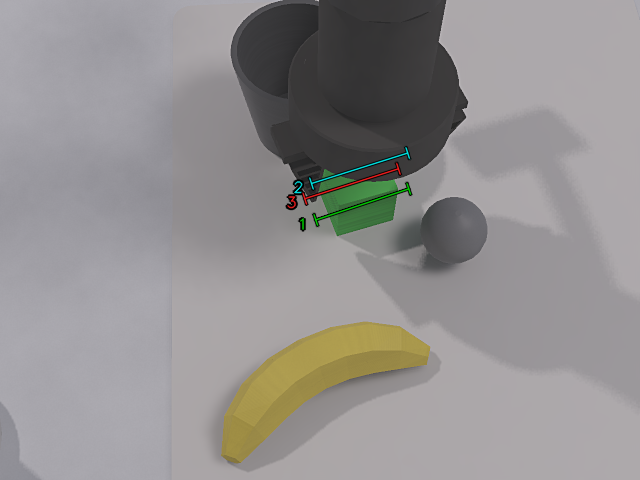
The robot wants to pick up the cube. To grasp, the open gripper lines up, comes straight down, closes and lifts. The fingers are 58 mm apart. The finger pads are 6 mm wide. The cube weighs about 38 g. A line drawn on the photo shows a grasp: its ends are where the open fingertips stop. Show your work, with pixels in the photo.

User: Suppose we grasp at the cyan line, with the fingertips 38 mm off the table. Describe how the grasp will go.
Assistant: Open fingertips: (311, 183) and (407, 153)
Way in: clear.
Between the pads: nothing. They close 4 mm short of it.
Answer: The fingers miss it, and close on air.
